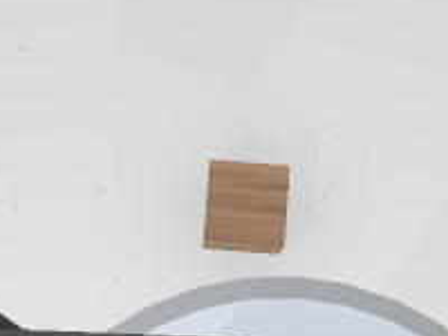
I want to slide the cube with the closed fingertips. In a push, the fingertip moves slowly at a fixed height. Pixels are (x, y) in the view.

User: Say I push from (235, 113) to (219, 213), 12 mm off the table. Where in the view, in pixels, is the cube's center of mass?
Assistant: (245, 208)

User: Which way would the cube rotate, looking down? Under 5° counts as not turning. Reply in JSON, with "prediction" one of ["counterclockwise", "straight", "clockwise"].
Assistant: {"prediction": "counterclockwise"}
